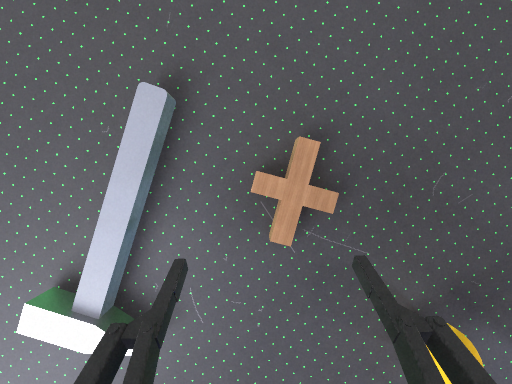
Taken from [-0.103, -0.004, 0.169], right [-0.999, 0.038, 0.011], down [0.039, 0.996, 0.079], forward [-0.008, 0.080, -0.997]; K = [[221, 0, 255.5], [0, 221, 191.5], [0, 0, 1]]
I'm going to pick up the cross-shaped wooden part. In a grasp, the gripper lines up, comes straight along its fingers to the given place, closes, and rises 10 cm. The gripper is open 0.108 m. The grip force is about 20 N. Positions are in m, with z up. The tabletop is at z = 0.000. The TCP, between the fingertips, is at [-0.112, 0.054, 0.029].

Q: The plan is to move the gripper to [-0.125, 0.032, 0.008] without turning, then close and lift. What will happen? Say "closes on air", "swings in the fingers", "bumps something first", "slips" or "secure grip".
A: secure grip

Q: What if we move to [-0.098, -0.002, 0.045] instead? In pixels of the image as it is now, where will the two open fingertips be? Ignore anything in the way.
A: [148, 180] and [341, 177]

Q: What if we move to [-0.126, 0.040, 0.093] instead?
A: [171, 297] and [473, 291]

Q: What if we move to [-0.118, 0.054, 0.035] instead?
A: [194, 267] and [367, 264]

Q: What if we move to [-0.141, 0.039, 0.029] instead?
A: [231, 239] and [398, 236]

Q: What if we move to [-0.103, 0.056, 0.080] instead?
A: [130, 319] and [386, 313]

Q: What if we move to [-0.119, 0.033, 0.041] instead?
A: [192, 238] and [375, 234]
